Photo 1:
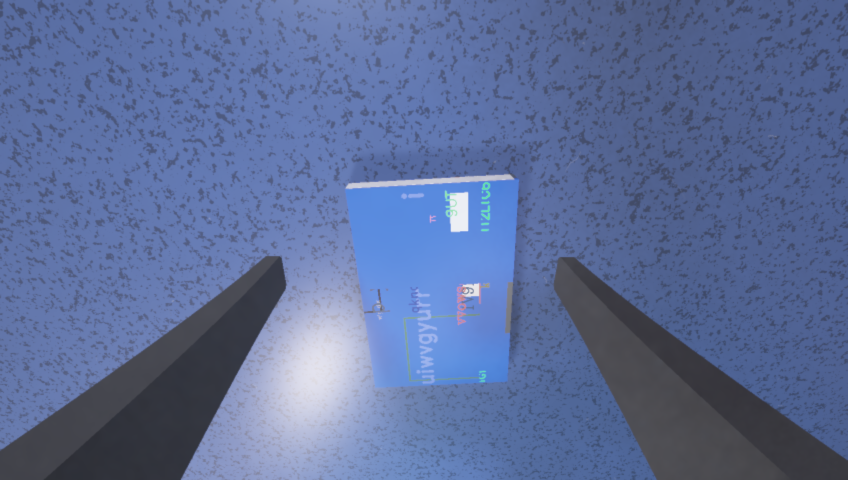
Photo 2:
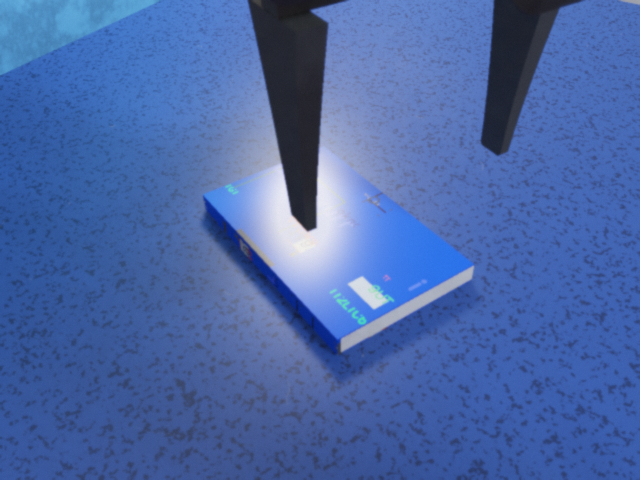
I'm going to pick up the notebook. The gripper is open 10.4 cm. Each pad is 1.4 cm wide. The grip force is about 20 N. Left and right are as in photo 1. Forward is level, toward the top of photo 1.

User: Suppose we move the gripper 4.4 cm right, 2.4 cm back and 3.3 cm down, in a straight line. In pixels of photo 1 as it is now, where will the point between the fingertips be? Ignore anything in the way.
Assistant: [509, 280]

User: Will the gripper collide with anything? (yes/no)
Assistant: no

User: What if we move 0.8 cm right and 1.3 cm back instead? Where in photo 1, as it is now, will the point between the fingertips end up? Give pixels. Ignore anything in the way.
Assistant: [440, 300]

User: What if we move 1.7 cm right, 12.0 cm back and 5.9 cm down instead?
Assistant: [445, 383]

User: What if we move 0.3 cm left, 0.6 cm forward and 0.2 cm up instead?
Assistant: [411, 258]

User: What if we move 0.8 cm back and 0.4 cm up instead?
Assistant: [420, 294]
